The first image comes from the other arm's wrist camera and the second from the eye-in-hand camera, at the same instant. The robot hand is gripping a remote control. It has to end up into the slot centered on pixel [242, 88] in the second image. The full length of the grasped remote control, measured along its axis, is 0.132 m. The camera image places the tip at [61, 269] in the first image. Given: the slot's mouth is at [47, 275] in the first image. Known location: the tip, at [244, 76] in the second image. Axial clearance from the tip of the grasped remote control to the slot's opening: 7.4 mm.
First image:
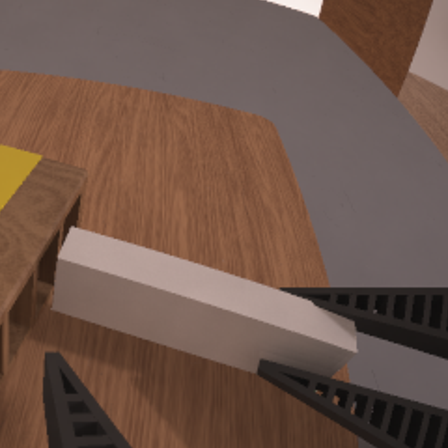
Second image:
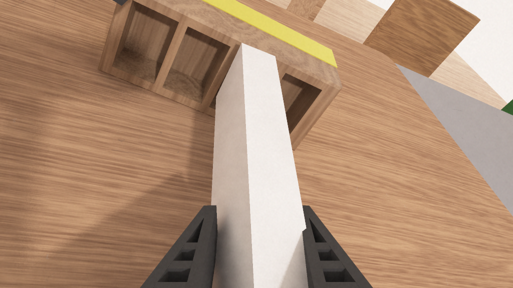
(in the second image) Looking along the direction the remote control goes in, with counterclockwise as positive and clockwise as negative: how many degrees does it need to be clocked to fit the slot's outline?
-2°
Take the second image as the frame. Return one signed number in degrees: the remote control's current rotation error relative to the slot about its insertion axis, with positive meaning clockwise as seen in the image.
-2
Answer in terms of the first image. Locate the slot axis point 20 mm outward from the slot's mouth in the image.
[87, 289]
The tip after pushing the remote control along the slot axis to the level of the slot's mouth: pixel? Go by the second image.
[245, 70]
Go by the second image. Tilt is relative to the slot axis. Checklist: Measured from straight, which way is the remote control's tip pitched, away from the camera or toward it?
The tip is pitched 2° toward the camera.
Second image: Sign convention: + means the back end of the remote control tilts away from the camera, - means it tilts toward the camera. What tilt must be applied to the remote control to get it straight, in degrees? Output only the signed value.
-2
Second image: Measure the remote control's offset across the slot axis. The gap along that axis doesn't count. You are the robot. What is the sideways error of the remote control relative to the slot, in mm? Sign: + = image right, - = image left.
+1 mm
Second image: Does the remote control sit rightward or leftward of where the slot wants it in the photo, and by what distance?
Rightward, 1 mm
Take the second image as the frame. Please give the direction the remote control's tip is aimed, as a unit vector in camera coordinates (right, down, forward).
[-0.05, -0.66, 0.75]
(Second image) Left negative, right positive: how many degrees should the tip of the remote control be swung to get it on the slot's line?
4°
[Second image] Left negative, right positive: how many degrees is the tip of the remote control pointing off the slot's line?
-4°
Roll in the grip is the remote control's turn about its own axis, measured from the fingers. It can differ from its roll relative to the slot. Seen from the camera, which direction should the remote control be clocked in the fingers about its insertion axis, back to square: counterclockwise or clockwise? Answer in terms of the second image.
counterclockwise
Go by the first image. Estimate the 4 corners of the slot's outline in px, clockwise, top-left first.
[60, 226], [53, 285], [34, 320], [38, 262]
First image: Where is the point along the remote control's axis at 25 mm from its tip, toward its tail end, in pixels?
[116, 286]
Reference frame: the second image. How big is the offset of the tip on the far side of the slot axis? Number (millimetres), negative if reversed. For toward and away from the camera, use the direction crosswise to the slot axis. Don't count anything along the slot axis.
-12
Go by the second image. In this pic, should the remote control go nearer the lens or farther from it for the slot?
Farther
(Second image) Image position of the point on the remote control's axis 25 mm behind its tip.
[246, 103]
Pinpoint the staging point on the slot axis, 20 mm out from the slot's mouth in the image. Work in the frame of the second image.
[240, 108]
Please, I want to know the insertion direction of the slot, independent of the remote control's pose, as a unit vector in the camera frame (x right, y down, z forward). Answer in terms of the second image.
[0.01, -0.63, 0.77]
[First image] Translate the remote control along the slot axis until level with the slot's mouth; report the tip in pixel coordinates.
[45, 263]
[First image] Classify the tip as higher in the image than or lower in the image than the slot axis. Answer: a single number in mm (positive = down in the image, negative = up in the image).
-4
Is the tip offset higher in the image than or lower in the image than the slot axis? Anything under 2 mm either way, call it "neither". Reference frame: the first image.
Higher
